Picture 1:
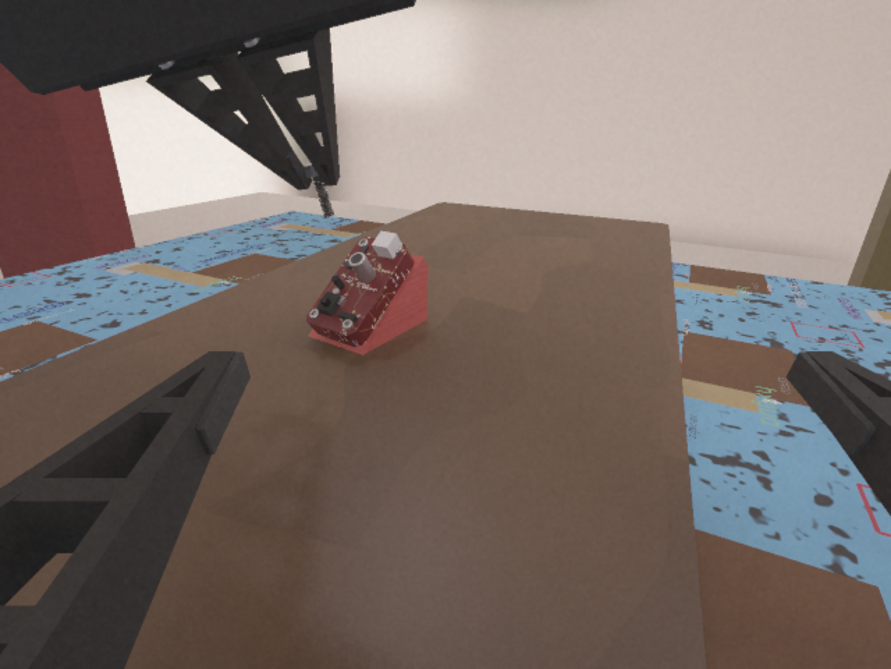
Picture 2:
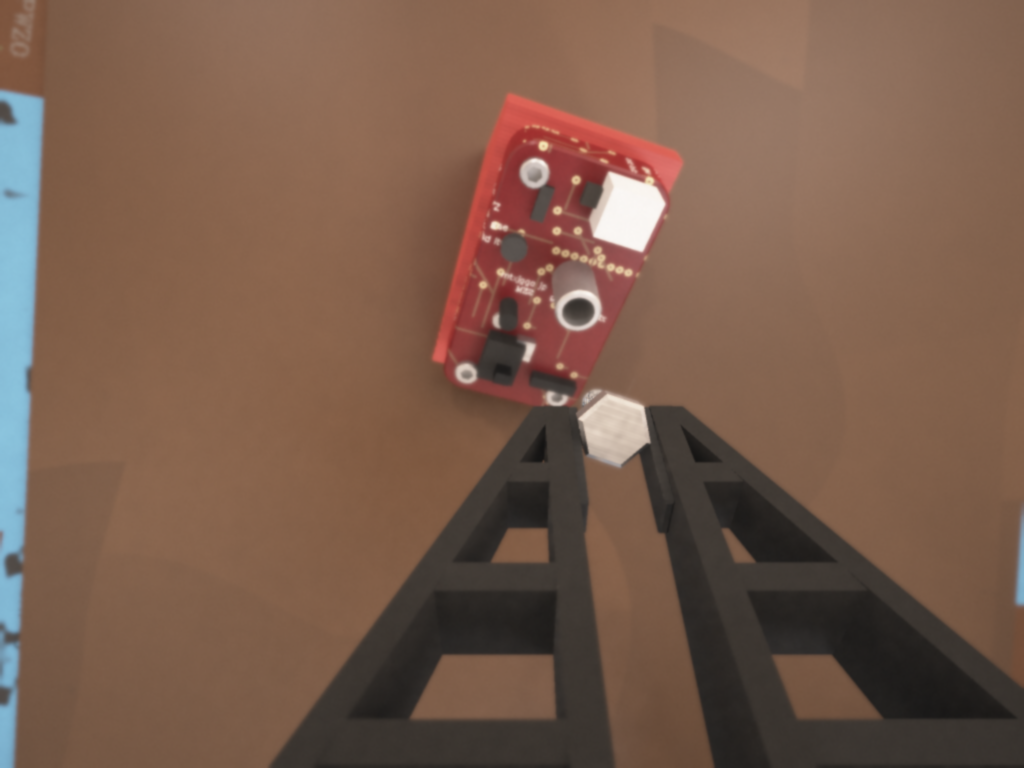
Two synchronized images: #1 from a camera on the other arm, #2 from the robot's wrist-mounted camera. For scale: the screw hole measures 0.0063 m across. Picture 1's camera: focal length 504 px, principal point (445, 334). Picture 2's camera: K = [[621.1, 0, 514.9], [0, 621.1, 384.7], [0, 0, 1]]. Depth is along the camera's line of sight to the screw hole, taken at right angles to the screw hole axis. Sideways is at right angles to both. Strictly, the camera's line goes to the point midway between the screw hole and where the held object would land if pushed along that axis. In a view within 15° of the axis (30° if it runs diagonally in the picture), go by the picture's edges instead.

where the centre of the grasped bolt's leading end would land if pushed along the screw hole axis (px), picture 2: (581, 312)
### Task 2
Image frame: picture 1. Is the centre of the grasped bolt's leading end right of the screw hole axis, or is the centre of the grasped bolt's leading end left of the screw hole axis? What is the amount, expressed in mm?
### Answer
0.5 mm right
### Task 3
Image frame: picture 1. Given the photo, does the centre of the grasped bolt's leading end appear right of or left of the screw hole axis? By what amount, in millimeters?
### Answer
0.5 mm right
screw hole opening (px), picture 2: (578, 312)
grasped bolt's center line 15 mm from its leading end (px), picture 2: (607, 421)
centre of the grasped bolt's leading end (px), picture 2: (597, 405)
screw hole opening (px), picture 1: (356, 258)
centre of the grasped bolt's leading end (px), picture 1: (329, 216)
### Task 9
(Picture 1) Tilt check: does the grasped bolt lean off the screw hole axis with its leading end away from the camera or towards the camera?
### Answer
towards
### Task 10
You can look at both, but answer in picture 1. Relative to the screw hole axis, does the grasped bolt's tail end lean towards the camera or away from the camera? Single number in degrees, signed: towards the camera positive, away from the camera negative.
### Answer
-26
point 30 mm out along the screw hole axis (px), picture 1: (326, 213)
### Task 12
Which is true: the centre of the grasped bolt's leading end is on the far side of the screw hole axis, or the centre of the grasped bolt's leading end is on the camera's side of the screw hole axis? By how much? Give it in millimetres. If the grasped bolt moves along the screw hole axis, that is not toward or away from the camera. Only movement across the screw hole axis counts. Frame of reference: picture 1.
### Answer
0.4 mm to the camera's side
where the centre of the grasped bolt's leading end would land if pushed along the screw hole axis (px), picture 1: (357, 258)
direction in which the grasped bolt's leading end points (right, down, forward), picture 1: [0.21, 0.89, 0.41]
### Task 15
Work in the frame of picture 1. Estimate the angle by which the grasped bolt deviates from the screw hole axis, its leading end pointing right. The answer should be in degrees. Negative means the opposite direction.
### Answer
-17
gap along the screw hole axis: 28.2 mm
